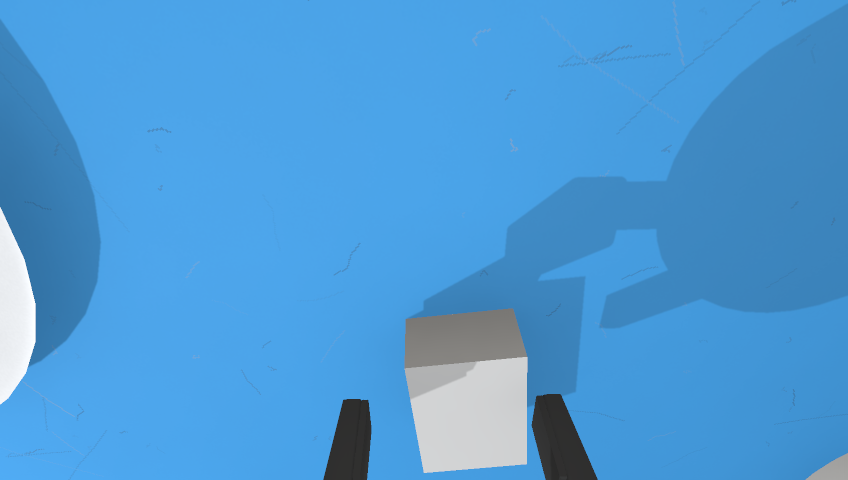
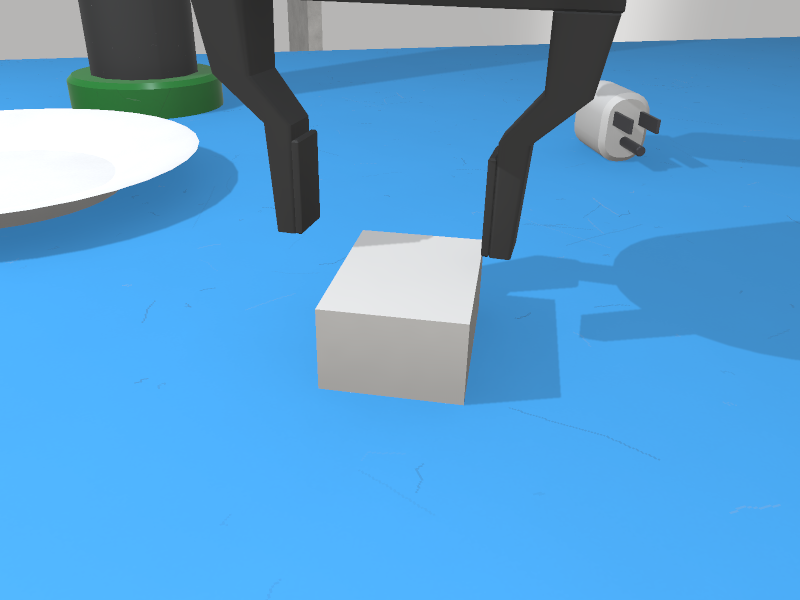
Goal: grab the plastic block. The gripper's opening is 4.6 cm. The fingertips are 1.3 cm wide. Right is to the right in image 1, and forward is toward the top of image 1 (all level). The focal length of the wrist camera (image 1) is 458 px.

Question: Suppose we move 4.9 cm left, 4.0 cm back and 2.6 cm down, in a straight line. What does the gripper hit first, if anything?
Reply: The plastic block

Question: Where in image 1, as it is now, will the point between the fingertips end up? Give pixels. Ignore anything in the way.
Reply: [311, 428]

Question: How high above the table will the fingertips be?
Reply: 0.0 cm

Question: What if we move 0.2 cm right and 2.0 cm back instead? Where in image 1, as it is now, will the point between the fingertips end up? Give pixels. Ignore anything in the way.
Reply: [457, 455]

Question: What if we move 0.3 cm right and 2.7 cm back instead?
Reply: [457, 470]
